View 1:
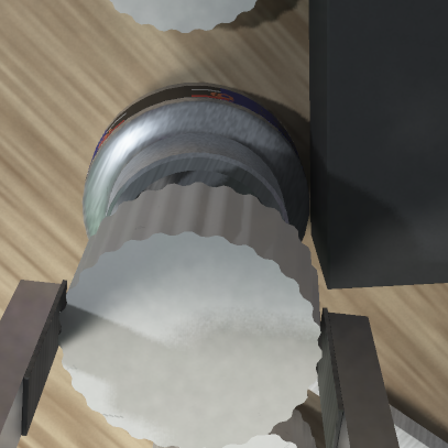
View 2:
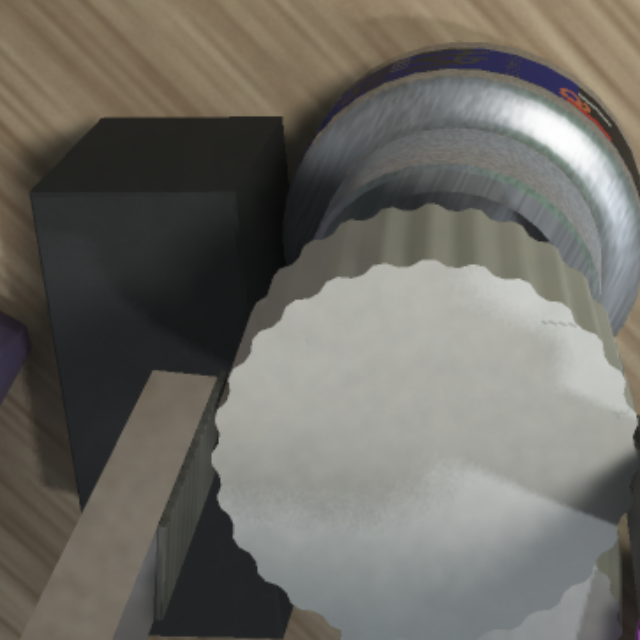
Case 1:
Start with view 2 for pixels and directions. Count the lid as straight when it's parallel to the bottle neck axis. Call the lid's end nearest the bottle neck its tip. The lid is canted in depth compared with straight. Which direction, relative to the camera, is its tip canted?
Away from the camera
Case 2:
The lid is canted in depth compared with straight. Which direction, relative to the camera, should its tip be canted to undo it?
Toward the camera
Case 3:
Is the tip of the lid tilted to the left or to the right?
The tip is tilted to the left.
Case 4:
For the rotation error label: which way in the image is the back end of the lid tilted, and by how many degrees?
Right, 5°
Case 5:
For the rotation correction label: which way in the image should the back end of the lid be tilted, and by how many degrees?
Left, 5°
